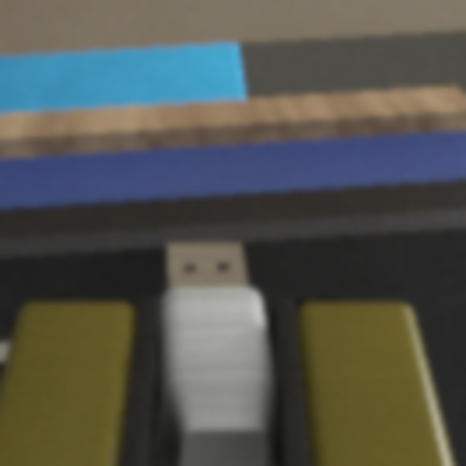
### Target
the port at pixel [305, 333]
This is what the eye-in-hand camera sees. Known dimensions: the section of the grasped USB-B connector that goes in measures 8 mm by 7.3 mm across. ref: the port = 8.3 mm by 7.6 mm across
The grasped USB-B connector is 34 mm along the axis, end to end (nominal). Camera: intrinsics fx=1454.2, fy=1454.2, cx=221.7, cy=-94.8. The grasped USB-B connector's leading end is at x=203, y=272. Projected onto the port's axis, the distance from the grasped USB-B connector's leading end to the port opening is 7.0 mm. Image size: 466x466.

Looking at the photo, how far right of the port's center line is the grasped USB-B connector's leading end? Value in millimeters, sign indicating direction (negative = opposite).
-9.4
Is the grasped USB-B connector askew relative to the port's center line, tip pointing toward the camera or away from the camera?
Toward
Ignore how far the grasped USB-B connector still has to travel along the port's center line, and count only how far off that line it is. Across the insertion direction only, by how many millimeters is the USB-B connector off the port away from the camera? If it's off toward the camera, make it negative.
-12.1 mm
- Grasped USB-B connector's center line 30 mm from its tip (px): x=221, y=437
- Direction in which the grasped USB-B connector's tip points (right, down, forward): [-0.06, -0.25, 0.97]
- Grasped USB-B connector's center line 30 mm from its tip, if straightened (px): x=218, y=375
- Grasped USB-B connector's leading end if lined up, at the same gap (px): x=312, y=355
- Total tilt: 11.2 deg
